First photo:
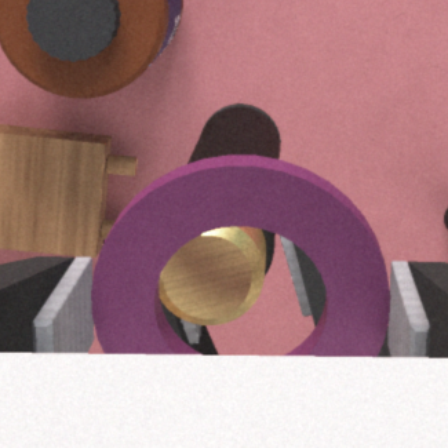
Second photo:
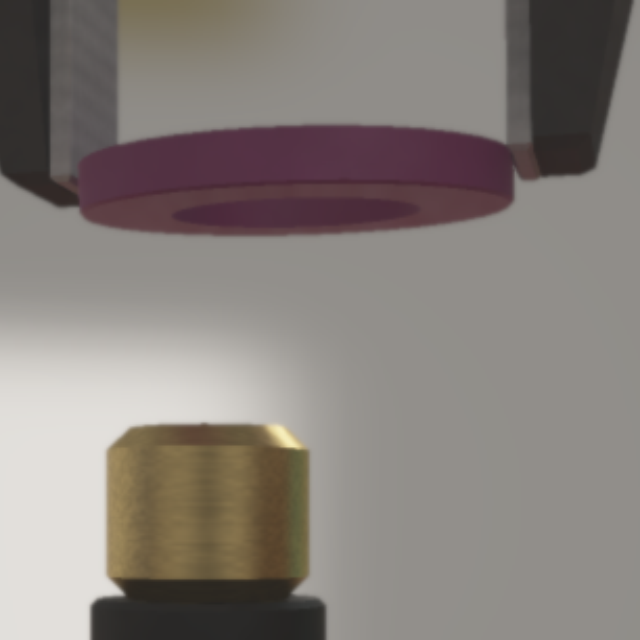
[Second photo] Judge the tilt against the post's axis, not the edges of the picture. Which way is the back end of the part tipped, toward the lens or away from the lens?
Toward the lens
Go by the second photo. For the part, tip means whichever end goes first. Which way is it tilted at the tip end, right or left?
right
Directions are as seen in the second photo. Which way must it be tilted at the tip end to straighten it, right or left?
left
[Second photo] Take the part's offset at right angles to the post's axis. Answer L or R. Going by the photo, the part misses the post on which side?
R
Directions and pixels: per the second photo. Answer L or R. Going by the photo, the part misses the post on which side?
R
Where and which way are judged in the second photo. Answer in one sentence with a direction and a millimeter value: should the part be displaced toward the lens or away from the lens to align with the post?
It should be displaced 4 mm toward the lens.
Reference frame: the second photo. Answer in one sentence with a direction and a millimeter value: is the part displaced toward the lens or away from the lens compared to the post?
It is displaced 4 mm away from the lens.
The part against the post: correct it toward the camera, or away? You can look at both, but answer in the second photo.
toward the camera
